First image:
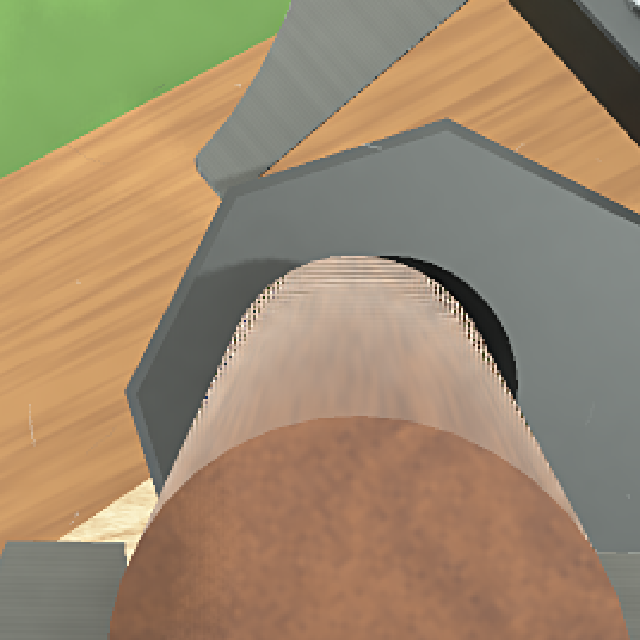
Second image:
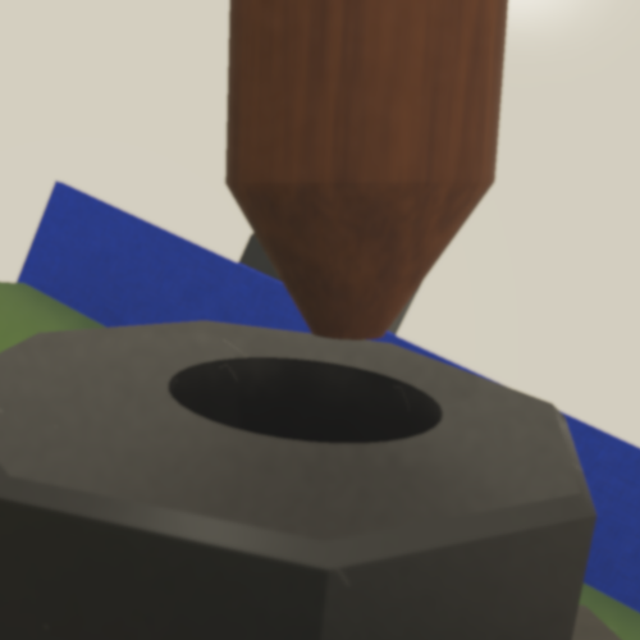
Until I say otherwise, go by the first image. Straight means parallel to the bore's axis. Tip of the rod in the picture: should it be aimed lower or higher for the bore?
lower

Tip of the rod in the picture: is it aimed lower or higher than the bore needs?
higher

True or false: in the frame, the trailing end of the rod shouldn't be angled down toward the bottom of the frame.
True

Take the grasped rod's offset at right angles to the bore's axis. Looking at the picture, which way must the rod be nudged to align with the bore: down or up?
Down

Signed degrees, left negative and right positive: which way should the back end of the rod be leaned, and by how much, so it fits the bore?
+3°

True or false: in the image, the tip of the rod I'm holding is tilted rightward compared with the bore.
True

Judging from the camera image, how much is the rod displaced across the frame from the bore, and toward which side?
3.7 mm toward the left

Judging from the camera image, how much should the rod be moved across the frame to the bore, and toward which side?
3.7 mm toward the right
